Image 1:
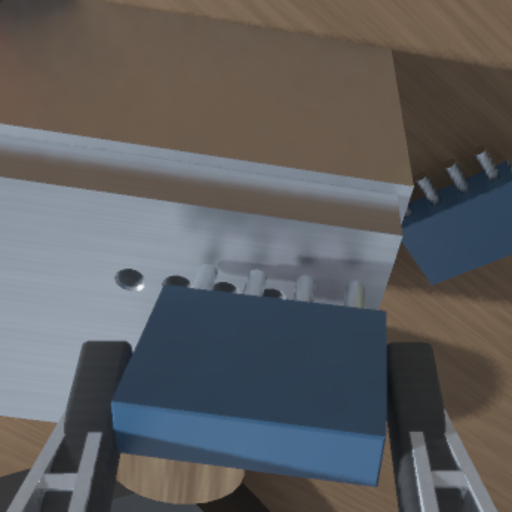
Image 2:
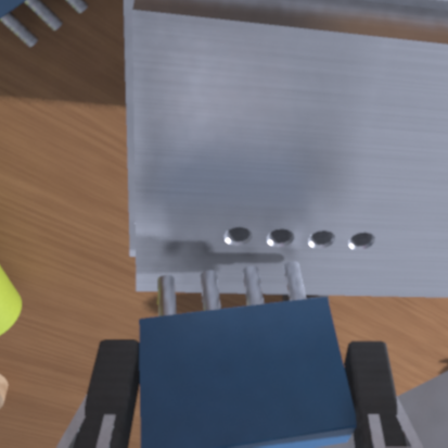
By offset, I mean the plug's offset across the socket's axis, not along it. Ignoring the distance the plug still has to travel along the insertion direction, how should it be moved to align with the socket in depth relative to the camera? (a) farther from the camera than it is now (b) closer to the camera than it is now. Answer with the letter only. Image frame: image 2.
b
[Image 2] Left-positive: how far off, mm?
14.1 mm
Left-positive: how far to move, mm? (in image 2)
-14.1 mm
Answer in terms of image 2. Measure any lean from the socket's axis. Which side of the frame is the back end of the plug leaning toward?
Right
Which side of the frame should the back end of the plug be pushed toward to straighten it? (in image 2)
Left
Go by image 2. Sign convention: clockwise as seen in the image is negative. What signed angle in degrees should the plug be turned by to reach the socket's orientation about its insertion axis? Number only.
-6
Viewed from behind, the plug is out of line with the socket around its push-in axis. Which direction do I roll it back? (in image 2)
Clockwise
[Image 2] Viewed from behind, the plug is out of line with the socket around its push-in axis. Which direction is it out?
Counterclockwise
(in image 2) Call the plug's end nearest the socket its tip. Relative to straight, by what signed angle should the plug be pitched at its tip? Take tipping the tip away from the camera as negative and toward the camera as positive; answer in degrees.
-7°
